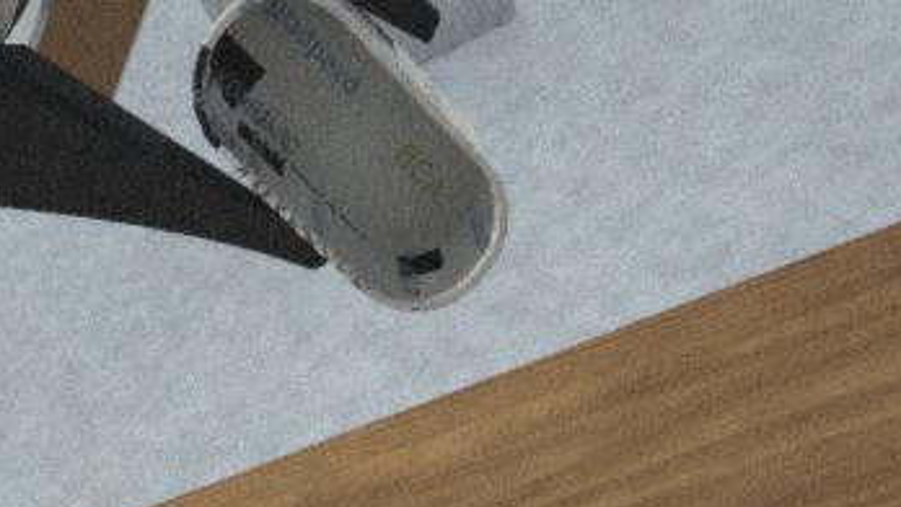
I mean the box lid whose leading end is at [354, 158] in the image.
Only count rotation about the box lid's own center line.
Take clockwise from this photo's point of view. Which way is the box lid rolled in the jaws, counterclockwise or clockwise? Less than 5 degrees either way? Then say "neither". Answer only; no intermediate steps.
clockwise
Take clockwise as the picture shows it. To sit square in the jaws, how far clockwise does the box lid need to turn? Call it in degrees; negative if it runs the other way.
-19
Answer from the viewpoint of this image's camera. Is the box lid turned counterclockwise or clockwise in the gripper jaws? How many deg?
19 degrees clockwise
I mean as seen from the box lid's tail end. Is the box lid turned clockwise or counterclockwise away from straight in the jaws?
counterclockwise
